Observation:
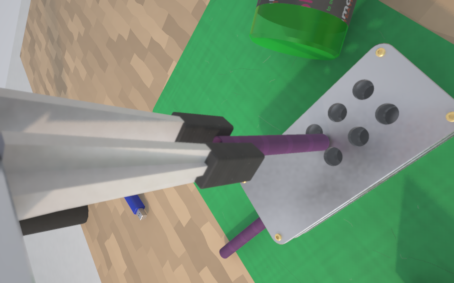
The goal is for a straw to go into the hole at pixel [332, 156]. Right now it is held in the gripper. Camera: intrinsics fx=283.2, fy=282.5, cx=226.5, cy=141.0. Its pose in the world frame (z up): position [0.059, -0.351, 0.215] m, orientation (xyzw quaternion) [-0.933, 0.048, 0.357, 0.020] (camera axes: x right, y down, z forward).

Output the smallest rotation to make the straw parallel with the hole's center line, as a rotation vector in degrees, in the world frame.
[-1, 12, 0]
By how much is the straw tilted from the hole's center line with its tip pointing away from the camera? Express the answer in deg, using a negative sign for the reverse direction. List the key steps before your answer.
Tip at [321, 142]
30 mm back along its center line: [287, 144]
If it were straight, that would be at [297, 142]
The difference has a component of 10.7 px away from the camera
At about 1.73 px/mm, that's 10.7 / 1.73 = 6.2 mm
Its back end leans asin(6.2 / 30) = 12° that way, so its tip points toward the camera
Final answer: -12
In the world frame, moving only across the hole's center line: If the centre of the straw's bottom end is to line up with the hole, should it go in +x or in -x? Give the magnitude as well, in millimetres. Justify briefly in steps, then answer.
Move down in the image ≈ 8.7 mm, along [-0.04, -1.00, 0.00]
Move away from the camera ≈ -5.6 mm, along [-1.00, 0.04, 0.00]
x: 8.7 × -0.04 + -5.6 × -1.0 = 5.3 mm
Final answer: +x, 5.3 mm
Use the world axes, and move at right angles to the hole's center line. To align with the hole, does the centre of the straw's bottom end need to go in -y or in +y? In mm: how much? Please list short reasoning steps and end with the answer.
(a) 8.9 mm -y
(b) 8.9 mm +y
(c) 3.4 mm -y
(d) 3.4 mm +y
Move down in the image ≈ 8.7 mm, along [-0.04, -1.00, 0.00]
Move away from the camera ≈ -5.6 mm, along [-1.00, 0.04, 0.00]
y: 8.7 × -1.0 + -5.6 × 0.04 = -8.9 mm
Final answer: a
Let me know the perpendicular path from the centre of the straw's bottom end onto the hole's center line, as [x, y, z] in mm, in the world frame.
[5.2, -8.9, 0.0]
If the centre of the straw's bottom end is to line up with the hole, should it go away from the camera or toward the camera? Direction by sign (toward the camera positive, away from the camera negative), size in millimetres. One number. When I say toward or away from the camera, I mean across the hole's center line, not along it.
5.6
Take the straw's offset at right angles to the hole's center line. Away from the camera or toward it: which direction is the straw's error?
Away from the camera.
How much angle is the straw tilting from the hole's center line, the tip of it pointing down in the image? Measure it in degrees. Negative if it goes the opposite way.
-1
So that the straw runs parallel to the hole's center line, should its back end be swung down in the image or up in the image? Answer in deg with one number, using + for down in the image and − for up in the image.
-1
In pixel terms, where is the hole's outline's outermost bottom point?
[333, 166]
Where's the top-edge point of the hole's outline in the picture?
[332, 147]
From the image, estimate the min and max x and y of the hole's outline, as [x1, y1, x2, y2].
[323, 147, 342, 166]
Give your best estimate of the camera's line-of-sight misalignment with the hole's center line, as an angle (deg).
22°
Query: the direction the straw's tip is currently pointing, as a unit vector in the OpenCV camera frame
[0.81, -0.03, 0.59]
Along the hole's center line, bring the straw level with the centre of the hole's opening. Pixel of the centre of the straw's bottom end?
[322, 142]
